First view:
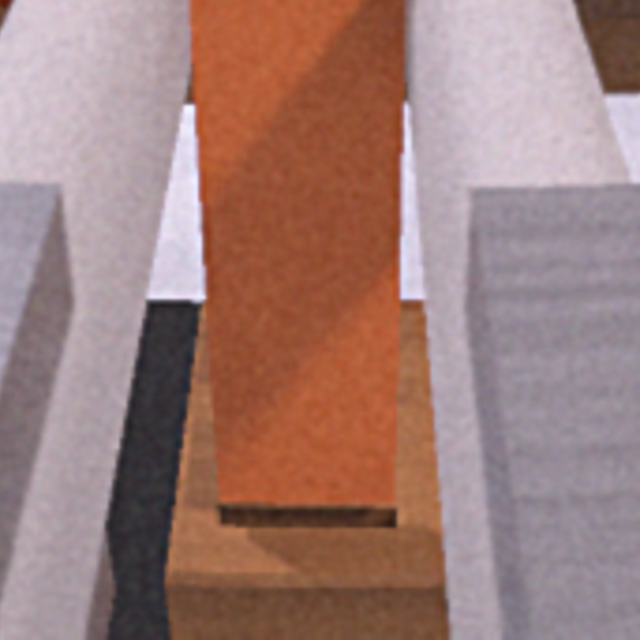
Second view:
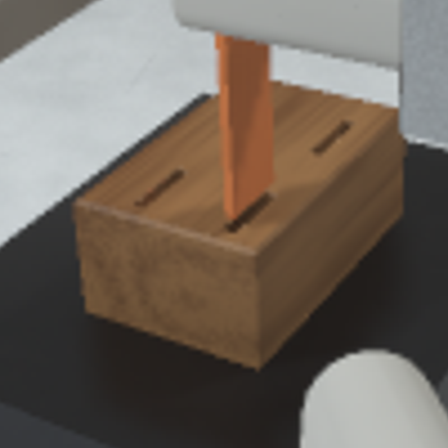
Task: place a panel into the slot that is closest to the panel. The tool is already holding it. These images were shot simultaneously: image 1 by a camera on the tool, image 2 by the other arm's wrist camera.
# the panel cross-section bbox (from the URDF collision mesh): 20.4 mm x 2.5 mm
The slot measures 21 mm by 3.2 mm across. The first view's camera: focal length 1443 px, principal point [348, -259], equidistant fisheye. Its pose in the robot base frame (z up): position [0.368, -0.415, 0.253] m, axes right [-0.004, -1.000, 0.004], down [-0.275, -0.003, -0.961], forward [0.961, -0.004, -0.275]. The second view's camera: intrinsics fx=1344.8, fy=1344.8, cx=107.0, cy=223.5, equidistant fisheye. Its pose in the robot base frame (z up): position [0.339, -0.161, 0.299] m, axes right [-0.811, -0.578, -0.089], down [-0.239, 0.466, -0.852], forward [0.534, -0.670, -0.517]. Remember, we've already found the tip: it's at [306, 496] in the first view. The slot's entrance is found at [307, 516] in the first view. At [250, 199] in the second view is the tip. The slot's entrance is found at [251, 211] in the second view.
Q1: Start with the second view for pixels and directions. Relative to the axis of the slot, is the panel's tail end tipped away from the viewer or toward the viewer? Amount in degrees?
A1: 0 deg
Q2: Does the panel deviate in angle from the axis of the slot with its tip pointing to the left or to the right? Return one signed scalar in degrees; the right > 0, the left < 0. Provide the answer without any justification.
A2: 0
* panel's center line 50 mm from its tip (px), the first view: [299, 147]
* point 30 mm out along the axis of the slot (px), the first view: [304, 329]
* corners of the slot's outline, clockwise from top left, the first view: [219, 505], [395, 507], [396, 525], [217, 523]
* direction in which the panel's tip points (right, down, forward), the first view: [0.00, 0.96, 0.28]
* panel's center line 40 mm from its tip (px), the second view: [244, 54]
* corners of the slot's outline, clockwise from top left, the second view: [224, 229], [266, 191], [276, 194], [235, 232]
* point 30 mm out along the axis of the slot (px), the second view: [246, 105]
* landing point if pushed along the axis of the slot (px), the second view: [251, 211]
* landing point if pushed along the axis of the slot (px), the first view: [307, 516]
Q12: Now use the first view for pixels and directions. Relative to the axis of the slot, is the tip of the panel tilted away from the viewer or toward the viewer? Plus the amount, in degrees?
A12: 0 deg
